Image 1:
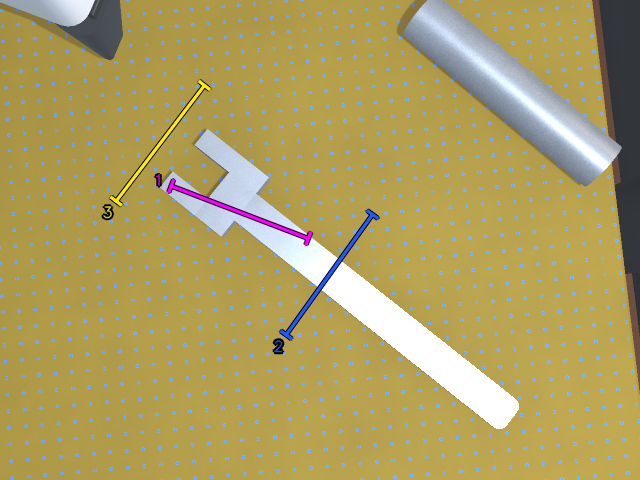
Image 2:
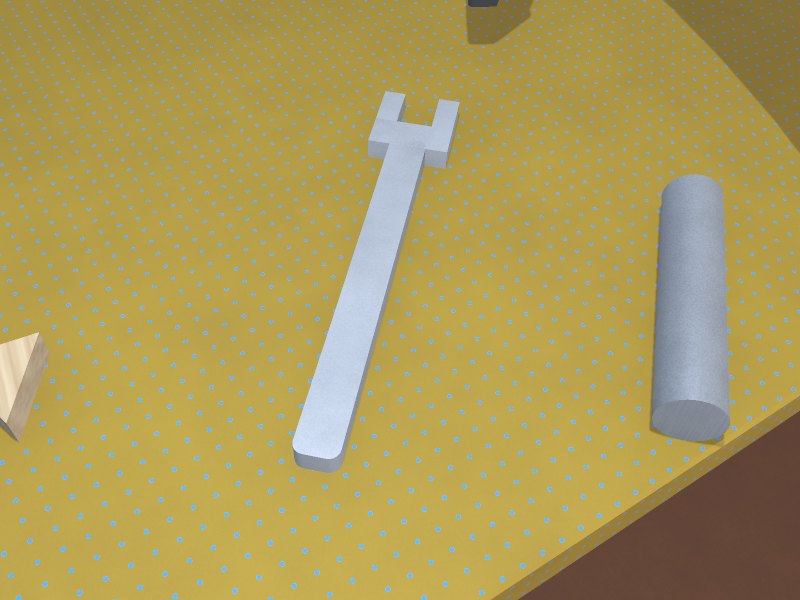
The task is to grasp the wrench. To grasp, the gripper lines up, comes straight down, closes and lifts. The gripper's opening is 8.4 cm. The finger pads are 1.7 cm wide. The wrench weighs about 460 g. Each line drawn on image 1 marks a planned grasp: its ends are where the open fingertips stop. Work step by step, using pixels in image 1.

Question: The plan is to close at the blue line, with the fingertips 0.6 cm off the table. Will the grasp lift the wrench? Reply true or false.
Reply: Open fingertips: (286, 334) and (372, 214)
Way in: clear.
The fingers overlap it by 0.6 cm from their tips.
Width at the pads: 1.9 cm
Once gripped, the pads press on it head-on.
Weight: about 460 g
Center of mass: (330, 274), 0.1 cm horizontally from the middle of where it's gripped
The pads can hold that.
Answer: true
